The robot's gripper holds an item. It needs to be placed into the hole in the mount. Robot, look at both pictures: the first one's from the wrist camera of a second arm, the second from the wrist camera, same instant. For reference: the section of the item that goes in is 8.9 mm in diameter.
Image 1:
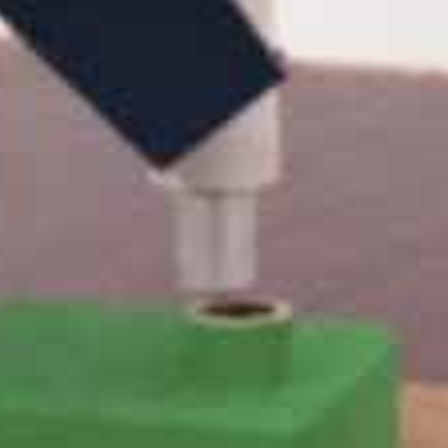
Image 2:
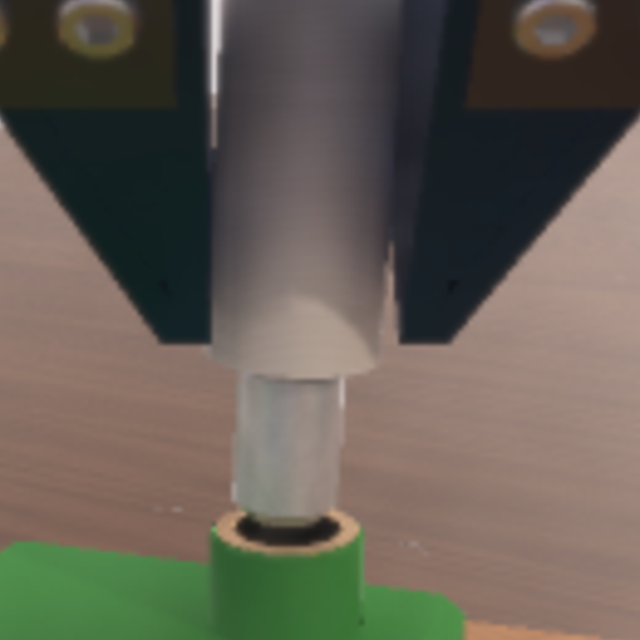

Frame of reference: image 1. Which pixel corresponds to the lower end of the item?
(218, 292)

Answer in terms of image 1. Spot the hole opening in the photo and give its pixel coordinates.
(238, 310)

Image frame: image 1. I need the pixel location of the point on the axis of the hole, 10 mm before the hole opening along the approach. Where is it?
(237, 227)

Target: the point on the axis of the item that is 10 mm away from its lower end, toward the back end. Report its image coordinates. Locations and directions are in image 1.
(215, 209)

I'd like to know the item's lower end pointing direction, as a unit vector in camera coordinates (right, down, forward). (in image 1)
[-0.01, 0.96, 0.26]

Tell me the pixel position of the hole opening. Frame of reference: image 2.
(287, 528)

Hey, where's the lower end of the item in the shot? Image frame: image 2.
(283, 513)

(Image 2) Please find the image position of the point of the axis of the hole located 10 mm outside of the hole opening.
(287, 416)

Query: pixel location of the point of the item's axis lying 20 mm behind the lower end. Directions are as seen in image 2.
(296, 283)

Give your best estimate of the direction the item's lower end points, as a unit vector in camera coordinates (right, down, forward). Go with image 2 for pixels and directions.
[-0.05, 0.98, 0.21]

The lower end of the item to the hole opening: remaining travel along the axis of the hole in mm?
2.2 mm

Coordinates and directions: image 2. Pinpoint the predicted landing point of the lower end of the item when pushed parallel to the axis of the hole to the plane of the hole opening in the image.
(283, 537)

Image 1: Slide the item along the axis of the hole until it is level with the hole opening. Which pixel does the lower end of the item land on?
(218, 309)

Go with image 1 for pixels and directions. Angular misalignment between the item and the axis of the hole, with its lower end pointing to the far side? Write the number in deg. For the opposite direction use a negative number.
3

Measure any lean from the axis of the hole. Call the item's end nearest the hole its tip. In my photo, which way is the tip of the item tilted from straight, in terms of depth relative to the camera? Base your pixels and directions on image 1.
Away from the camera

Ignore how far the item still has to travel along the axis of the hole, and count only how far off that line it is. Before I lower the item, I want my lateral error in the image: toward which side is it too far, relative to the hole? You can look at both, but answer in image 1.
The left.

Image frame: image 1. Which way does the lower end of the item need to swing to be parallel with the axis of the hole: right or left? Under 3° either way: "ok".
ok
